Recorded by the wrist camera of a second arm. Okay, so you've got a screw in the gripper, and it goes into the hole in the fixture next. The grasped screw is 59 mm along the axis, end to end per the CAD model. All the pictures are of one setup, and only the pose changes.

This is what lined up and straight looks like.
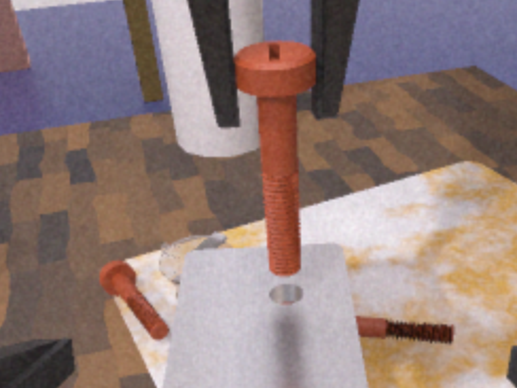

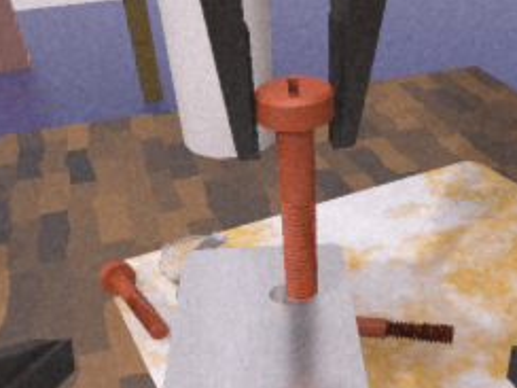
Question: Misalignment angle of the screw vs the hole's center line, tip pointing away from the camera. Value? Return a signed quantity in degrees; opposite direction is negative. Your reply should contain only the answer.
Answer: 0

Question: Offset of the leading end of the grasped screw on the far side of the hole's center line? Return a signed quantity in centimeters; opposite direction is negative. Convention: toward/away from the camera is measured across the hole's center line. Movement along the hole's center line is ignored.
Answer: -0.27

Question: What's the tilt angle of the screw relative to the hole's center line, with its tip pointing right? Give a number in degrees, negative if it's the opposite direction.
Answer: 1

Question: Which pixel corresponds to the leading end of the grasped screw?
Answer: (301, 291)

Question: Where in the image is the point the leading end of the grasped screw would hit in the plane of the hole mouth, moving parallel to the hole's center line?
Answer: (302, 298)

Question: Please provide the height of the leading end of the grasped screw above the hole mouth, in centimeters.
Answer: 0.25 cm

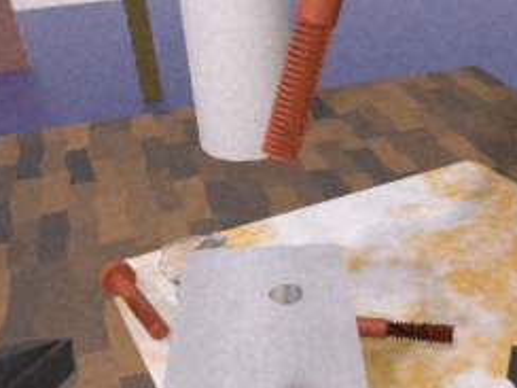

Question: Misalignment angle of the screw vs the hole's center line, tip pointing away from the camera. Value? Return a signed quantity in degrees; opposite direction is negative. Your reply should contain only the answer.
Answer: -7

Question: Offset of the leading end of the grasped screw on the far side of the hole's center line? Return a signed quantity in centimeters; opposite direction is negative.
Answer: -0.03

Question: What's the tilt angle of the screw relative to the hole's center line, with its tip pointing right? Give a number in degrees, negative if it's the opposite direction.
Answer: -19

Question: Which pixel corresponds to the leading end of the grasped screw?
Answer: (278, 154)

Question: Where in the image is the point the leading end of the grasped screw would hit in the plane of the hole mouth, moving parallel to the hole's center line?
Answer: (286, 294)

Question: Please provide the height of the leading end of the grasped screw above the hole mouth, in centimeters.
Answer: 4.47 cm
